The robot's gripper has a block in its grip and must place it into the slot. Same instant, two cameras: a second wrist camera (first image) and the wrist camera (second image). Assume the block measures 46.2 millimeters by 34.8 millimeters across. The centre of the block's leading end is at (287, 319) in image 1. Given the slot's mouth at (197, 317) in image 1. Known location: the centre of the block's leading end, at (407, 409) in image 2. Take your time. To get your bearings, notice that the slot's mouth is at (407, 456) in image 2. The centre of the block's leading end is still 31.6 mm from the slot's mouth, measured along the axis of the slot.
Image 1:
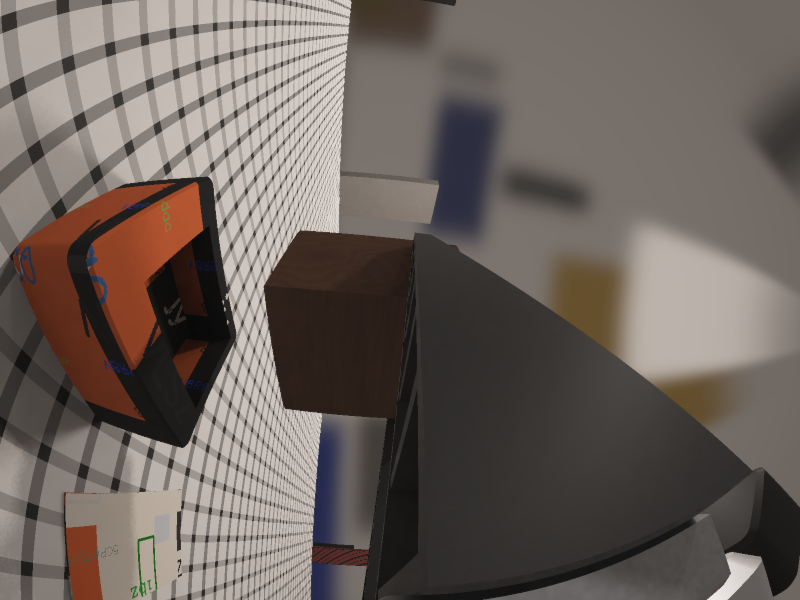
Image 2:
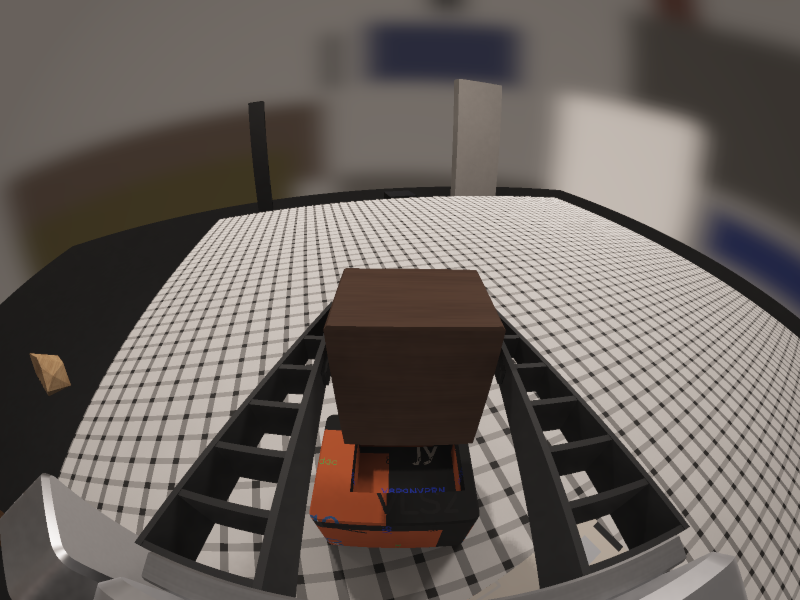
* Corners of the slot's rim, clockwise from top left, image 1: (144, 282), (209, 225), (231, 337), (195, 408)
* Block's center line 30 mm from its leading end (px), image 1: (382, 328)
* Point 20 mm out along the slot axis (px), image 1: (250, 323)
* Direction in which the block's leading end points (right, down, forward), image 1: [-0.99, -0.09, -0.10]
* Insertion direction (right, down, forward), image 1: [-0.99, -0.07, -0.10]
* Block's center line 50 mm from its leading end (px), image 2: (413, 301)
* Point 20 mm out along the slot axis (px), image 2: (408, 432)
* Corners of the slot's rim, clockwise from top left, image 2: (357, 424), (455, 423), (465, 490), (349, 491)
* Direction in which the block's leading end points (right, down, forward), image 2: [-0.01, 0.86, 0.51]
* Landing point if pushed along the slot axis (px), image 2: (406, 451)
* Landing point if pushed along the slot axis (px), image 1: (201, 311)
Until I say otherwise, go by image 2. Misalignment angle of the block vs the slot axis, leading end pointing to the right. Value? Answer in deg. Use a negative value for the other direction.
-1
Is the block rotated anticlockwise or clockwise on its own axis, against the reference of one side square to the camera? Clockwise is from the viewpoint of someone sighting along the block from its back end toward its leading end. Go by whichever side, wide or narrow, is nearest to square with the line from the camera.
Anticlockwise
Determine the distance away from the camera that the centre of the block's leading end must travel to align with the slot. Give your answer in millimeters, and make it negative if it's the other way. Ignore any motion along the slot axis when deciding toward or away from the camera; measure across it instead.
-3.1
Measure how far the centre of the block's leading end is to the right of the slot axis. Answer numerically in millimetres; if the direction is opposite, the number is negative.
-0.4
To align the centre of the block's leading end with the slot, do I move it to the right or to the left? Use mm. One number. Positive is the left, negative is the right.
-0.4
